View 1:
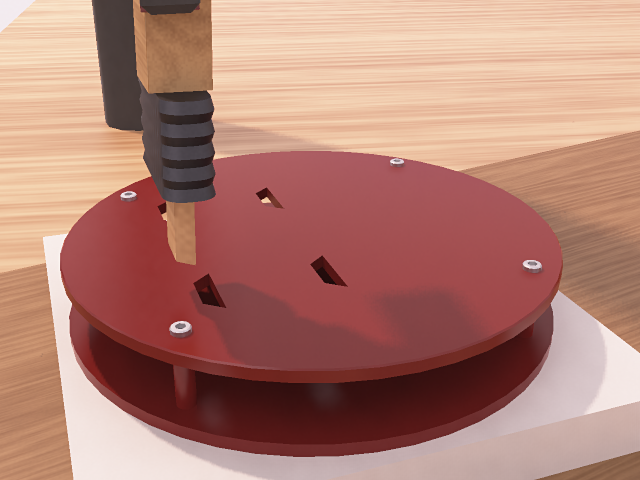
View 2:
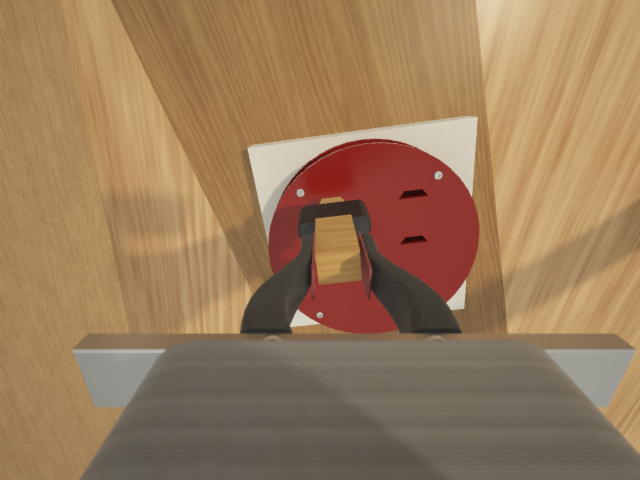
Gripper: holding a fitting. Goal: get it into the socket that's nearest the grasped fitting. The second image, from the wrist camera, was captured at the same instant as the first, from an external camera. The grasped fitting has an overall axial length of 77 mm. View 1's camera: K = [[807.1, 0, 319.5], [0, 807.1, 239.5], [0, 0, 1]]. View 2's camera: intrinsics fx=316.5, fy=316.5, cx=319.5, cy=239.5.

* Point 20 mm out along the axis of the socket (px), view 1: (203, 219)
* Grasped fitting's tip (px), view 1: (180, 251)
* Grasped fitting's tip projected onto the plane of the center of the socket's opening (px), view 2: (330, 195)
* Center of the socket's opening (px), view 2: (328, 204)
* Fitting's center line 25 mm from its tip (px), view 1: (176, 155)
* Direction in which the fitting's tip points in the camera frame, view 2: [0.00, -0.44, 0.90]
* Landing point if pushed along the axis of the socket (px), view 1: (183, 291)
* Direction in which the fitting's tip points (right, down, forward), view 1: [-0.04, 0.91, 0.42]
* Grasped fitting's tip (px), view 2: (331, 200)
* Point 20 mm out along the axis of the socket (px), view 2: (329, 215)
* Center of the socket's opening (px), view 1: (207, 291)
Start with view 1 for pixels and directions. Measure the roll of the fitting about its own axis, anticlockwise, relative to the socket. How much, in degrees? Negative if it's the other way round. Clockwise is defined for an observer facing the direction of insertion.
0
